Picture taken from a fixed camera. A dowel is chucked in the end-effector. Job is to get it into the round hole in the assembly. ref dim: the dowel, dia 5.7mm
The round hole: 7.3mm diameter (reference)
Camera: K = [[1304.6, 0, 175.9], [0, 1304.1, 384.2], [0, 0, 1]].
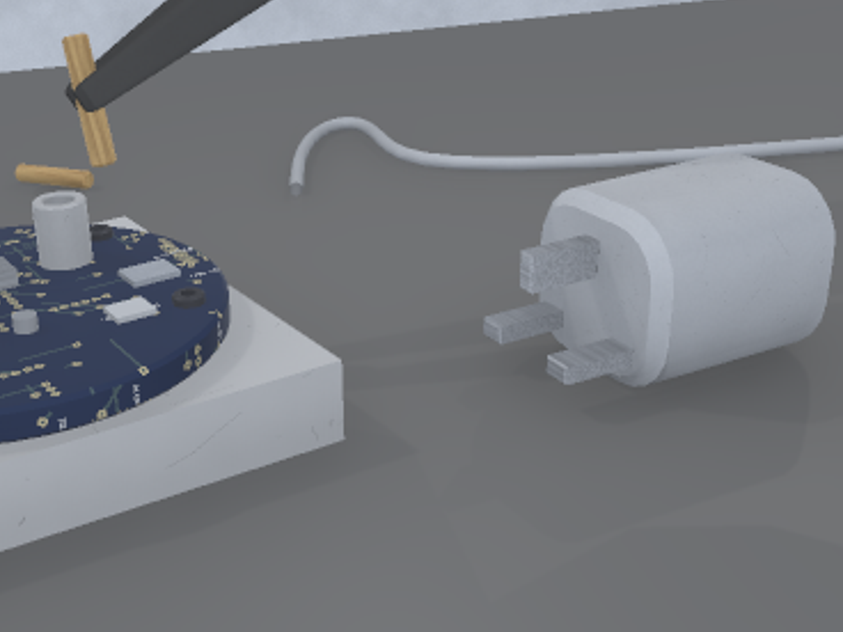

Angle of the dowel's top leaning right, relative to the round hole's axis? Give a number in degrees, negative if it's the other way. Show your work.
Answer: Tip at (104, 165)
20 mm back along its center line: (83, 72)
If it were straight, that would be at (93, 73)
The difference has a component of 10.5 px left
At about 4.71 px/mm, that's 10.5 / 4.71 = 2.2 mm
Its top leans asin(2.2 / 20) = 6° that way, so its tip points right
Final answer: -6
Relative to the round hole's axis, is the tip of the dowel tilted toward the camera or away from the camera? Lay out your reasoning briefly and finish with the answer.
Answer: If it were straight, the dowel would be seen about 73° from end-on
It's seen about 84° from end-on
Its top leans 84 - 73 = 11° away from the camera, so its tip points toward the camera
Final answer: toward
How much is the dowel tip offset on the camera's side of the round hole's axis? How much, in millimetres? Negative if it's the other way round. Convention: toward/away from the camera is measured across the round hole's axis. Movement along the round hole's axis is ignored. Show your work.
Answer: Tip at (104, 165), round hole at (58, 199)
Gap along the axis ≈ 5.8 mm
Pushed straight in, it lands at (107, 190)
Its miss has a component of 3.2 px away from the camera
Scale that way ≈ 1.42 px/mm
Offset = 3.2 / 1.42 = 2.3 mm
Final answer: -2.3
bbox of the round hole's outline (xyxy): [41, 193, 75, 204]
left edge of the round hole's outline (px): (41, 201)
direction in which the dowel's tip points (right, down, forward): [0.21, 0.94, 0.28]
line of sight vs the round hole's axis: 72°
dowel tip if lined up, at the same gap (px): (55, 173)
